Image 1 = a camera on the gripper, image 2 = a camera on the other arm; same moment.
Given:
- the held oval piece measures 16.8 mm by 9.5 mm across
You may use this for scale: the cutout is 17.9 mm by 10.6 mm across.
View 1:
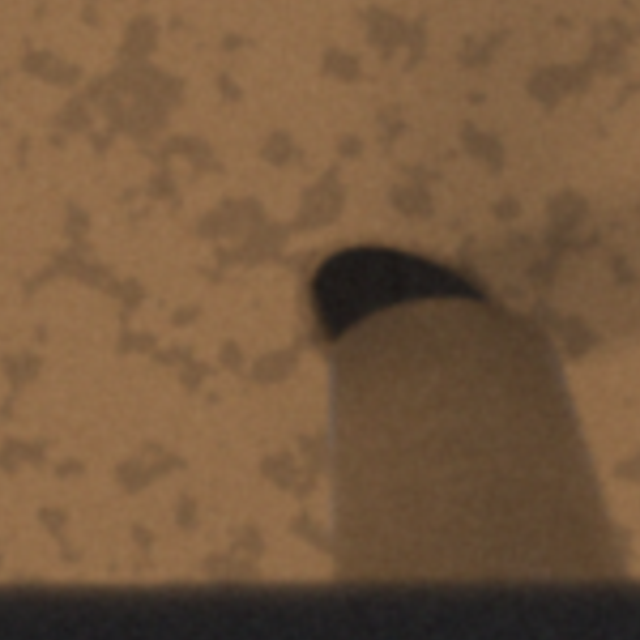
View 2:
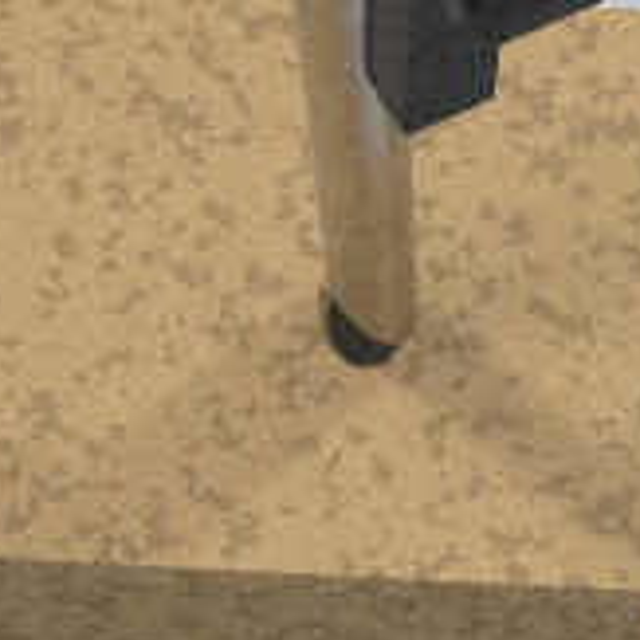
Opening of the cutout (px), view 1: (415, 332)
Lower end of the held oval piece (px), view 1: (443, 361)
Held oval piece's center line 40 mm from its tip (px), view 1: (473, 538)
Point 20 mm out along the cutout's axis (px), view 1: (384, 378)
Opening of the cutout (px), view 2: (368, 303)
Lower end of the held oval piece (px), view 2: (371, 285)
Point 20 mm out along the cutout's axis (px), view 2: (364, 202)
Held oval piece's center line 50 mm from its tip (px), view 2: (352, 66)
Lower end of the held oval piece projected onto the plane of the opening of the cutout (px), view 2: (372, 323)
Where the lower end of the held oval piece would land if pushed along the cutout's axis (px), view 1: (453, 344)
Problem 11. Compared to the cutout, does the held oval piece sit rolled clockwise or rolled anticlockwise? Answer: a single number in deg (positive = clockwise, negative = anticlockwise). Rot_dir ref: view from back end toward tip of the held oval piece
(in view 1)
-31.8
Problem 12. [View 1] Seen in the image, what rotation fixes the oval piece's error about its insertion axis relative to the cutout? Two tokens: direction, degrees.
clockwise 31.8
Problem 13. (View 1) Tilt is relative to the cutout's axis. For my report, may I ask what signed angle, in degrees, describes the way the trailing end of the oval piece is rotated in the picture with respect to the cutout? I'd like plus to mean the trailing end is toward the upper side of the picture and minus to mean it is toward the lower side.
-5.6°
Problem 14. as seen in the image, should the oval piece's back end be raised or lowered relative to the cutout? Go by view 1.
it should be raised.
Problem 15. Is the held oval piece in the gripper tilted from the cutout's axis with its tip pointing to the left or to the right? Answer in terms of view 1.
Left
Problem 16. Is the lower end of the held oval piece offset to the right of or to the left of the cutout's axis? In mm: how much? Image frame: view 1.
Right, 3 mm
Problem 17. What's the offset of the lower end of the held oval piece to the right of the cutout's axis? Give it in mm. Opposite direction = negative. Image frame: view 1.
3
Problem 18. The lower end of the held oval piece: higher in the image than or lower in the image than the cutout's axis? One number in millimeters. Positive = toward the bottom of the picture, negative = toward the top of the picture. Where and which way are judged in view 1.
1
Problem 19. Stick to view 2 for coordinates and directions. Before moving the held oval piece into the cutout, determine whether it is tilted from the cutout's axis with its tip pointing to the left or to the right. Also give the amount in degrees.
Right, 1.4°
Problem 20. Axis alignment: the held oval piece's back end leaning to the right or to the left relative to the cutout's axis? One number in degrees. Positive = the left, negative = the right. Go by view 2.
1.4
